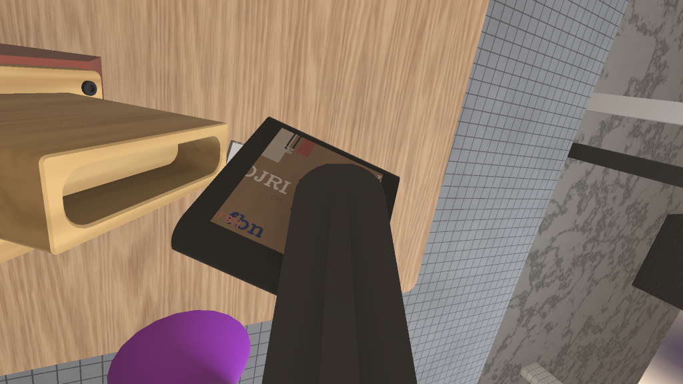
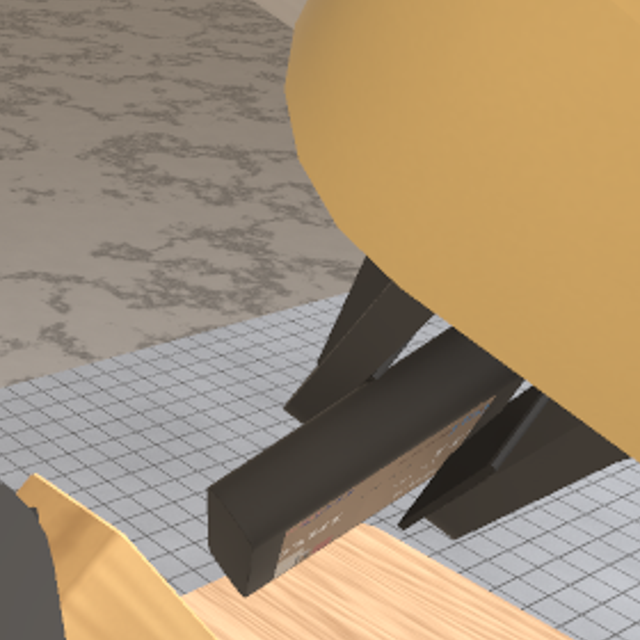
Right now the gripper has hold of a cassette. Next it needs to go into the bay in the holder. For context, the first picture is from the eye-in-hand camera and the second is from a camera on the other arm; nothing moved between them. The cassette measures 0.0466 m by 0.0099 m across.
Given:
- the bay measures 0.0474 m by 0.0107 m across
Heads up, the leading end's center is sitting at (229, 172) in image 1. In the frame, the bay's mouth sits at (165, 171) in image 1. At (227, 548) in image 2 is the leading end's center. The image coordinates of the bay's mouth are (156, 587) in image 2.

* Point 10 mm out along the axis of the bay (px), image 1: (205, 180)
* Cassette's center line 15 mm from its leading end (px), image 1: (286, 198)
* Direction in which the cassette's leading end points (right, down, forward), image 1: [-0.91, -0.42, -0.04]
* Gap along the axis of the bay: 11 mm
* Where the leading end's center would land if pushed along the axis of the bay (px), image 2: (176, 609)
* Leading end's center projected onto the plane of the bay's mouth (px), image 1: (188, 163)
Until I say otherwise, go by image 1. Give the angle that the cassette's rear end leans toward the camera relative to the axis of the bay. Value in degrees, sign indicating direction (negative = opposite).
-12
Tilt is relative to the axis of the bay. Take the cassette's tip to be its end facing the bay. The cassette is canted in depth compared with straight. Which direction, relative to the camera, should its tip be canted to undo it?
Away from the camera
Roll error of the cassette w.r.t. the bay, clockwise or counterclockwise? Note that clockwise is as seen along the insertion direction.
Counterclockwise
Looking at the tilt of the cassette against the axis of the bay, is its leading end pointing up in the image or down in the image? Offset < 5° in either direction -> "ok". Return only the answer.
Up
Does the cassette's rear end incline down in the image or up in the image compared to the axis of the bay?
Down
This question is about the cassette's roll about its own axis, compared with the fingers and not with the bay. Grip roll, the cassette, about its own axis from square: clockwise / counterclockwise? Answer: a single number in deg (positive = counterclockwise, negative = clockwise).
-11
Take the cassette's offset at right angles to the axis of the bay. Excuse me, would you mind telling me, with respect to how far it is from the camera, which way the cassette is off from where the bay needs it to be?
Too far from the camera
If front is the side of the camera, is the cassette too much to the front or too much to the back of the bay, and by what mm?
Too much to the back, 8 mm.
